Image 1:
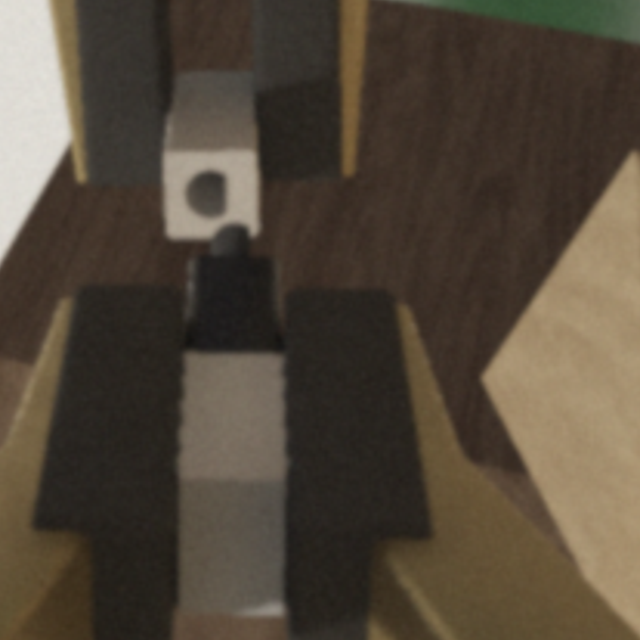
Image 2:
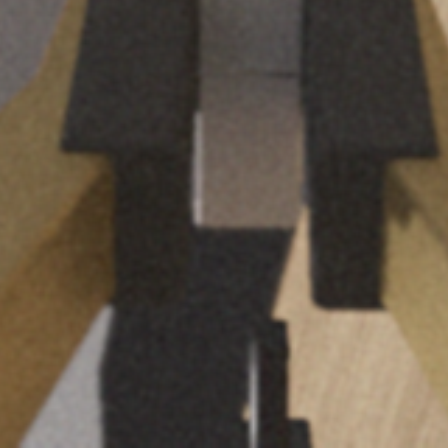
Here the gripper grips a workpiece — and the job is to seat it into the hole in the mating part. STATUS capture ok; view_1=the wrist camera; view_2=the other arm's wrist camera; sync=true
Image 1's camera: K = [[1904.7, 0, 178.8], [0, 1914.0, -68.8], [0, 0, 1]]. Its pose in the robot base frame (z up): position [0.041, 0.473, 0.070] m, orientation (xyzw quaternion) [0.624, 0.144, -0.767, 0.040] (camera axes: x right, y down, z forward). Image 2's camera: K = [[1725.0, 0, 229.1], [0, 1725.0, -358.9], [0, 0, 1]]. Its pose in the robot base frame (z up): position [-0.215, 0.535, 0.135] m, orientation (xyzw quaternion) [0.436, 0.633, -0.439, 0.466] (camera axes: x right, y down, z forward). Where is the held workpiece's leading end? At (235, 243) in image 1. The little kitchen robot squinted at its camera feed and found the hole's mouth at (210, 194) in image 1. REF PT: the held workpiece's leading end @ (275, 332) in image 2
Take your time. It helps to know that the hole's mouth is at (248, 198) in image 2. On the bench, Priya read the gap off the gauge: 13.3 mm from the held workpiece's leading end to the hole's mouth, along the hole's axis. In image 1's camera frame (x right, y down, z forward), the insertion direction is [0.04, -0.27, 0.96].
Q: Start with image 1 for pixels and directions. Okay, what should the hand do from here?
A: Roll the workpiece 3° counterclockwise, as seen from its back end. Move the workpiece 3 mm left and 1 mm away from the camera. Then slide it straight in.
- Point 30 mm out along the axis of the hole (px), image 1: (202, 337)
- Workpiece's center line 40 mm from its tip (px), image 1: (232, 484)
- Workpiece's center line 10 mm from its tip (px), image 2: (274, 425)
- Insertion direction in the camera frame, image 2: [0.01, -0.97, -0.24]
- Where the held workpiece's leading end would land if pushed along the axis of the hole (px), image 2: (277, 203)
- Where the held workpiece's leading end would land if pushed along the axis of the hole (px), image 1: (236, 186)
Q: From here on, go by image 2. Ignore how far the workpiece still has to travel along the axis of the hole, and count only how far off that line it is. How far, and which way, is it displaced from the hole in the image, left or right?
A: 3 mm right
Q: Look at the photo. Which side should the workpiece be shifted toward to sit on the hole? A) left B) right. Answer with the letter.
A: A
